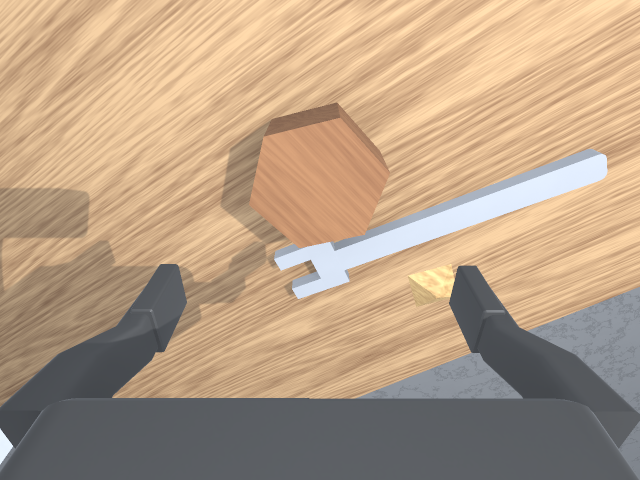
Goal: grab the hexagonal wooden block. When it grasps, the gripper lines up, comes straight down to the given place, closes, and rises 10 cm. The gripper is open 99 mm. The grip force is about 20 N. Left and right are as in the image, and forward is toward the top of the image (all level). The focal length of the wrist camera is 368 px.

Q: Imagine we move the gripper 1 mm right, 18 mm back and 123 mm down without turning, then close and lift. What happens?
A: It's held firmly, and lifts cleanly.

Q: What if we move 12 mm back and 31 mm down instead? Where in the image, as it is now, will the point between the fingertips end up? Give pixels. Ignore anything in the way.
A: [318, 263]

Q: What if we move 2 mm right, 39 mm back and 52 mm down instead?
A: [321, 283]

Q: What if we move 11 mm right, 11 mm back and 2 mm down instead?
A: [346, 303]

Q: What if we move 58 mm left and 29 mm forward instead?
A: [140, 213]
